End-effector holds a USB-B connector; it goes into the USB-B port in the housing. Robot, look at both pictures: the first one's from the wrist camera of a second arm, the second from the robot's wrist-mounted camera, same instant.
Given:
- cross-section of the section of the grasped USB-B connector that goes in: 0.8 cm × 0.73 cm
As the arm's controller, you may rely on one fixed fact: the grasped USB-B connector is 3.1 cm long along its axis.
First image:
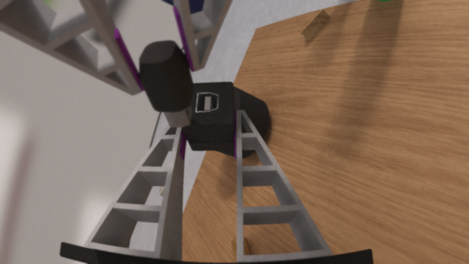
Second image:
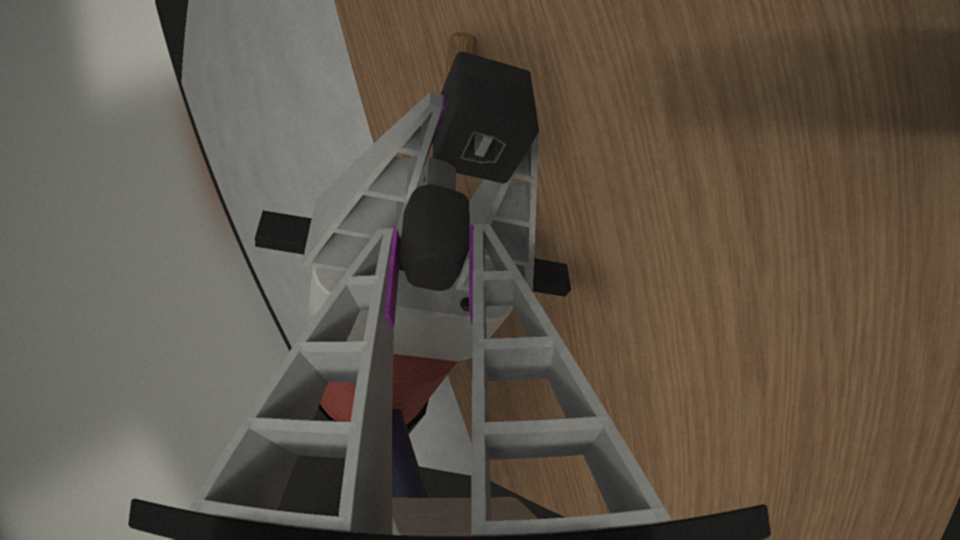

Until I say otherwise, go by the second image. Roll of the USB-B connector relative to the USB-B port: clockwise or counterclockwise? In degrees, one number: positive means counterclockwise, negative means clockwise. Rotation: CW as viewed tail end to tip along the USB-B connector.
-4

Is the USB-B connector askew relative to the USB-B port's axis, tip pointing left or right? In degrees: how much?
0°

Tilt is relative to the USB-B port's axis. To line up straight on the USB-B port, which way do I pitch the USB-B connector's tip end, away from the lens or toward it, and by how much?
Toward the lens, 6°

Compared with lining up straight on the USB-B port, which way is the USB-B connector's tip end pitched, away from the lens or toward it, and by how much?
Away from the lens, 6°

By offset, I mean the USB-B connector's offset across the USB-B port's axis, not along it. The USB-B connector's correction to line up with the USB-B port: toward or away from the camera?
Toward

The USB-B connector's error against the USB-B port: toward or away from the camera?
Away
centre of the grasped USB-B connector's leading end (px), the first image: [182, 118]
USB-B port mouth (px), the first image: [207, 102]
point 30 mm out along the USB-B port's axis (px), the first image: [194, 42]
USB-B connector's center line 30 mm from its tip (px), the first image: [158, 53]
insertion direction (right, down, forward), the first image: [0.03, 0.48, 0.88]
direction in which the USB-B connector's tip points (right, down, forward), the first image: [0.05, 0.56, 0.83]
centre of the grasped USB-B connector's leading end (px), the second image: [437, 171]
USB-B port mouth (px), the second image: [483, 149]
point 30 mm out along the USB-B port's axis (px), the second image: [487, 256]
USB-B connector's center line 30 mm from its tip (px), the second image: [433, 271]
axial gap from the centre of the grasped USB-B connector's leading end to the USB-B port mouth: 2 mm
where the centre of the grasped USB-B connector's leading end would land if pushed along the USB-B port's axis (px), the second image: [438, 165]
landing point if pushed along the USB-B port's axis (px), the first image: [183, 121]

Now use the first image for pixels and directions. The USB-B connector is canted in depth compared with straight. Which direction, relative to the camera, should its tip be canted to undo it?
Away from the camera

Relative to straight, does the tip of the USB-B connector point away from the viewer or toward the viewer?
toward
